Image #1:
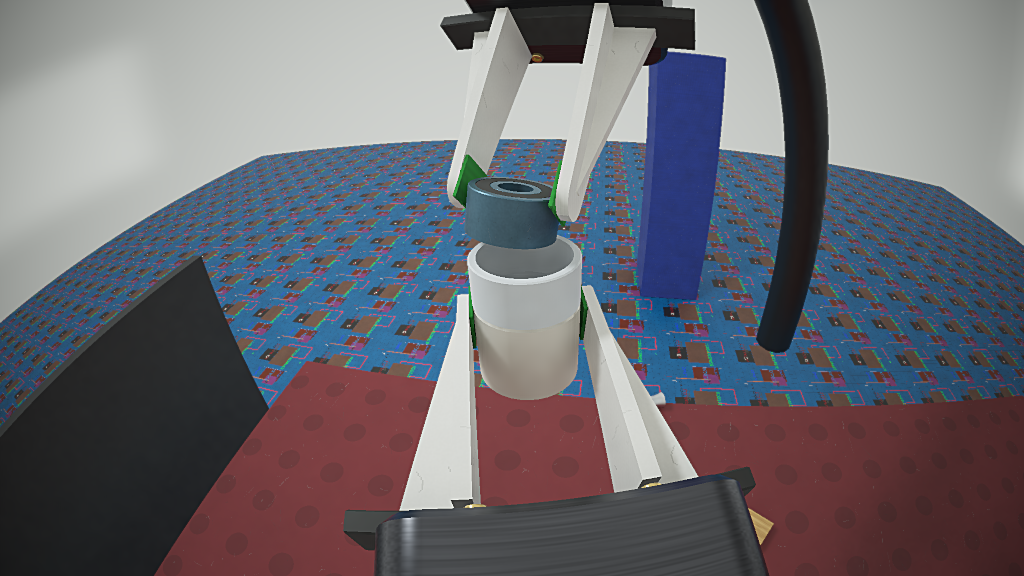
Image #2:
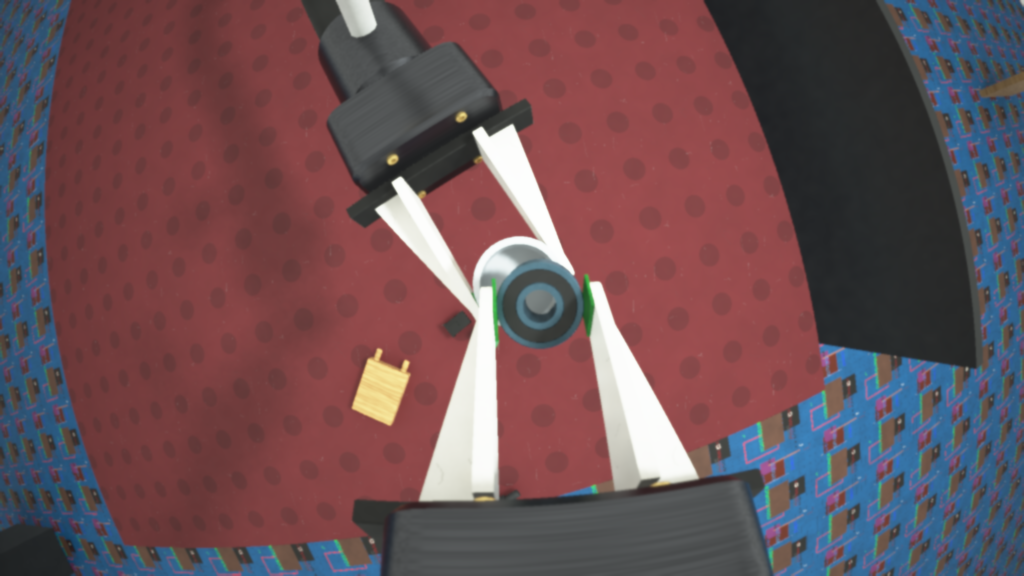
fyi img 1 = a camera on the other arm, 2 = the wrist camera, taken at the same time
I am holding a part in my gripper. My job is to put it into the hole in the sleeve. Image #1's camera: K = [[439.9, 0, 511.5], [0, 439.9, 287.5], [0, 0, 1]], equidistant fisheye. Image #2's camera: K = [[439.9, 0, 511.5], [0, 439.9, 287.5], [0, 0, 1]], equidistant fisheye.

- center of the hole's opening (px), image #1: [524, 254]
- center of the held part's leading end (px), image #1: [510, 231]
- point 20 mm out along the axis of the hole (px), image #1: [521, 189]
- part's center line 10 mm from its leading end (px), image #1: [514, 200]
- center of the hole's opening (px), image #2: [519, 283]
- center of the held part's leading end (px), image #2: [541, 299]
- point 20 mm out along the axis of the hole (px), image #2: [521, 282]
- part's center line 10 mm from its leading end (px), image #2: [540, 304]
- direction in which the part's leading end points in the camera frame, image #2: [0.09, -0.15, 0.98]
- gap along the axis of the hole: 4 mm
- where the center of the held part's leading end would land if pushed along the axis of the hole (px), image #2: [540, 298]
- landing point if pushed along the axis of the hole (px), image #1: [511, 242]
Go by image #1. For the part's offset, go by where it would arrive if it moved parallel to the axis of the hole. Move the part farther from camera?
No
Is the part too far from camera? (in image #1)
Yes
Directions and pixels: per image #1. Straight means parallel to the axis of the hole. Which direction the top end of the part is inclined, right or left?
It is inclined to the right.
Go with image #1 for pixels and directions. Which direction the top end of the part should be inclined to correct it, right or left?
It should be inclined to the left.
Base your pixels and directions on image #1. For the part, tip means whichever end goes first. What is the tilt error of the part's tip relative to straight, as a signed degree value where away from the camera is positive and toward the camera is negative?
-5°
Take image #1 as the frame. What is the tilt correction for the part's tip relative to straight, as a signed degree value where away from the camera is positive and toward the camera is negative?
+5°
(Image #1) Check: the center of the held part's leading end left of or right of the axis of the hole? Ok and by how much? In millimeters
left, 4 mm
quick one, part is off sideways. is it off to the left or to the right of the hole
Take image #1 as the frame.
to the left
